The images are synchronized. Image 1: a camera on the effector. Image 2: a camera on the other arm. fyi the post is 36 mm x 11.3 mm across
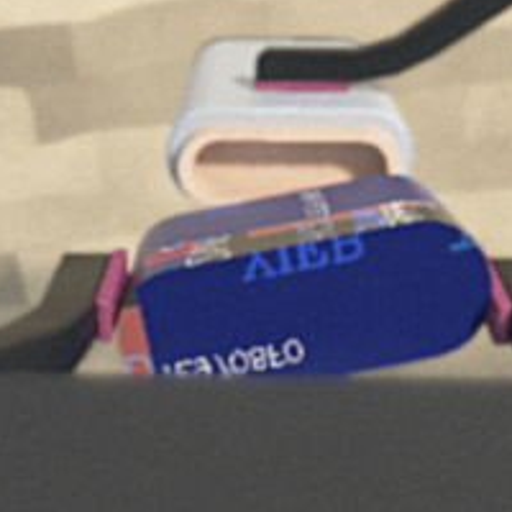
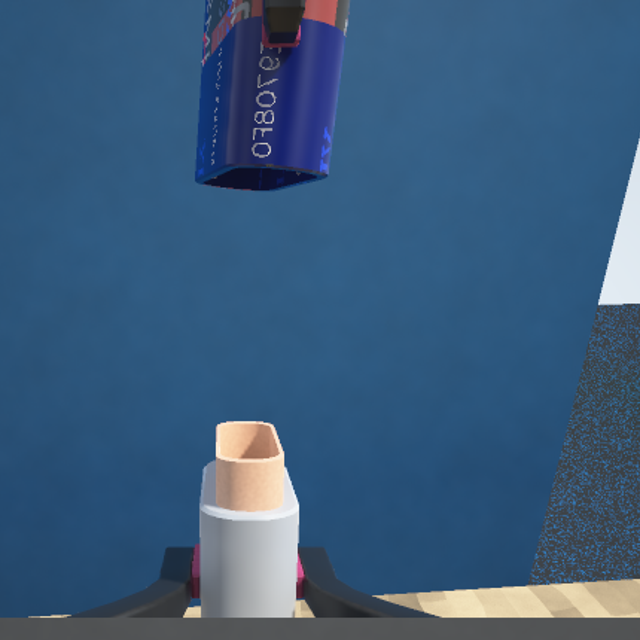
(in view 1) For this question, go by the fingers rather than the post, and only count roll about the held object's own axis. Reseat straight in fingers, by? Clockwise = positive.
+12°

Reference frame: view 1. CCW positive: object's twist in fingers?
+12°

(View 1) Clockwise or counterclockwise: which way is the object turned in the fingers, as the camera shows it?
counterclockwise

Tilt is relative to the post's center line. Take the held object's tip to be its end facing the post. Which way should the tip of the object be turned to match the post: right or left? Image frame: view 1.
Right

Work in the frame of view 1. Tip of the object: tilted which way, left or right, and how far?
3° to the left

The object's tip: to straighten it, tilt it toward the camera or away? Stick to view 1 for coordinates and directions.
Toward, by 5°.

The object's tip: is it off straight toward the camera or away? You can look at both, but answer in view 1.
Away, by 5°.

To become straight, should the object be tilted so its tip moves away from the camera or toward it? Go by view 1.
It should be tilted so its tip moves toward the camera.

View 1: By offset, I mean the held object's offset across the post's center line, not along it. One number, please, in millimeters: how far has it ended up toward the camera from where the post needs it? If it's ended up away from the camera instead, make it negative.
+1 mm

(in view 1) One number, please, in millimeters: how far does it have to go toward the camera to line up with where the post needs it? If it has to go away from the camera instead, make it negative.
-1 mm

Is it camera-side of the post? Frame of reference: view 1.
Yes.

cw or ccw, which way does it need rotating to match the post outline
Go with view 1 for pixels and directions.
cw

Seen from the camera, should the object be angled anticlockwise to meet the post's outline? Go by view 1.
No

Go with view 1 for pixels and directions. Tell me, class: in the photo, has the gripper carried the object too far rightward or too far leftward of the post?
It has carried it too far leftward.

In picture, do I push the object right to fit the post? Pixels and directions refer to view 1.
Yes
